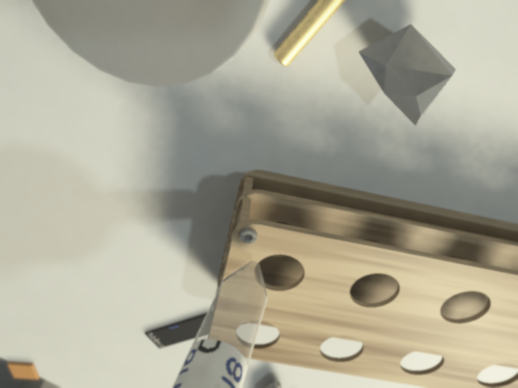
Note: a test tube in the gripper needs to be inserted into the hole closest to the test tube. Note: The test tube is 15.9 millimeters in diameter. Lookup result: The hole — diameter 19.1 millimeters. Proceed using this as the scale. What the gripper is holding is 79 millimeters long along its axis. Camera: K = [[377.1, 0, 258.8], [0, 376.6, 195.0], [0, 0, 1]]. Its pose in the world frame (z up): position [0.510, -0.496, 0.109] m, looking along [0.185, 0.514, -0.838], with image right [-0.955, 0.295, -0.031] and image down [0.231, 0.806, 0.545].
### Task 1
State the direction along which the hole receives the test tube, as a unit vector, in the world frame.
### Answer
[0.00, 0.00, -1.00]
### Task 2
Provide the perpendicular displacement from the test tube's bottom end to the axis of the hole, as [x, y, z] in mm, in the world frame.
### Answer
[-6.2, 11.0, 0.0]
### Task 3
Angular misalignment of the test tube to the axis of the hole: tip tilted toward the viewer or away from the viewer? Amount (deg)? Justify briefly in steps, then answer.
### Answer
Tip at [254, 265]
30 mm back along its center line: [228, 332]
If it were straight, that would be at [249, 338]
The difference has a component of 3.5 px toward the viewer
At about 2.22 px/mm, that's 3.5 / 2.22 = 1.6 mm
Its tail end leans asin(1.6 / 30) = 3° that way, so its tip points away from the viewer
Answer: away, 3°
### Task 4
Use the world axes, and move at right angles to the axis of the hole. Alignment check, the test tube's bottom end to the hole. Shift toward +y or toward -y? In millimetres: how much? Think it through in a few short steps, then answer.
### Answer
Move to the right ≈ 9.2 mm, along [-0.95, 0.30, 0.00]
Move away from the viewer ≈ 8.7 mm, along [0.30, 0.95, 0.00]
y: 9.2 × 0.3 + 8.7 × 0.95 = 11.0 mm
Answer: +y, 11.0 mm
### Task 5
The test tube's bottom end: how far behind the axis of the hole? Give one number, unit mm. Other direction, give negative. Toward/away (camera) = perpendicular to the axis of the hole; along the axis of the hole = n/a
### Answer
-8.7
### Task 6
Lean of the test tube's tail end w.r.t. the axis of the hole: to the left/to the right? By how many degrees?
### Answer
left, 12°
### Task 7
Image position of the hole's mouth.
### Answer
[279, 273]
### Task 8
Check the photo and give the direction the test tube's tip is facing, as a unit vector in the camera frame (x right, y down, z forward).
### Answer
[0.23, -0.49, 0.84]
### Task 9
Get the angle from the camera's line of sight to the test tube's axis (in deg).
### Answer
42°
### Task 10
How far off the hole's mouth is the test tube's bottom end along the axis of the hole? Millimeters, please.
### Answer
5.0 mm
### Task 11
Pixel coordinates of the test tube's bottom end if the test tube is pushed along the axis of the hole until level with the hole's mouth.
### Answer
[254, 255]
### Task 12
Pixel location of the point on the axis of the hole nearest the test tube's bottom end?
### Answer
[279, 283]
